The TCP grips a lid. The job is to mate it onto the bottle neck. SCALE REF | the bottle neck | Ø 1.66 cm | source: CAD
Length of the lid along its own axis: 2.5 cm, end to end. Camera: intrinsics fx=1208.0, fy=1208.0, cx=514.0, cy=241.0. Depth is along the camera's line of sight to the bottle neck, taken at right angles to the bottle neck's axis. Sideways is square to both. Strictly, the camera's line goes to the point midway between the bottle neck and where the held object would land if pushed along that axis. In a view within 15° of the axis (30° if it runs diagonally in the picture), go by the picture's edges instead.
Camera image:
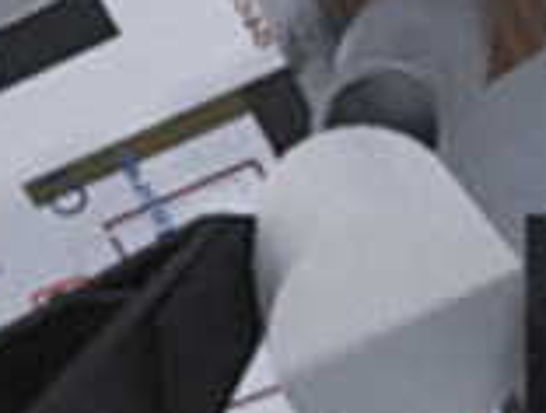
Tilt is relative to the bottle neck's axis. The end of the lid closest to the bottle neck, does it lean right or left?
It leans left.
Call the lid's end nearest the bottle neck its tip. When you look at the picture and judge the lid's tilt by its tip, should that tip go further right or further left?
The tip should go further right.
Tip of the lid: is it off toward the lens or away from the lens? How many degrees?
Away from the lens, 11°
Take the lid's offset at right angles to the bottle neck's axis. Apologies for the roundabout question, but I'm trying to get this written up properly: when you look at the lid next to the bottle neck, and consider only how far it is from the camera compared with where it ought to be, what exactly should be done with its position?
Move it farther from the camera
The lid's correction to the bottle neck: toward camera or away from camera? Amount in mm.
Away from camera, 1.0 mm.
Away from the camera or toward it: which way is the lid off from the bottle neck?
toward
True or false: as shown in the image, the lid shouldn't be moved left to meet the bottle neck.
False
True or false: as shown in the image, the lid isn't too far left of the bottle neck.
True
